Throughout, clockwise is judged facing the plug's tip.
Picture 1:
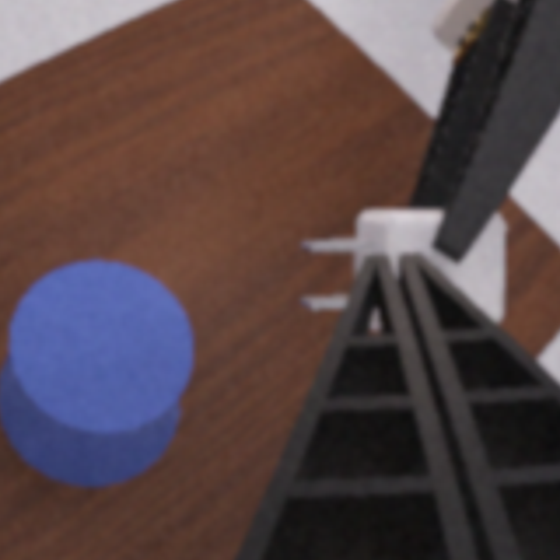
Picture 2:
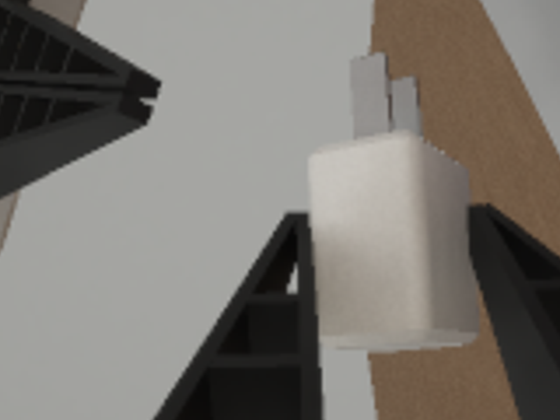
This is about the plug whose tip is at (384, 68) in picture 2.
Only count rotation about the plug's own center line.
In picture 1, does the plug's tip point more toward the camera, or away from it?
Toward

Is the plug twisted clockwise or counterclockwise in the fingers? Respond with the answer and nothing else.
Clockwise
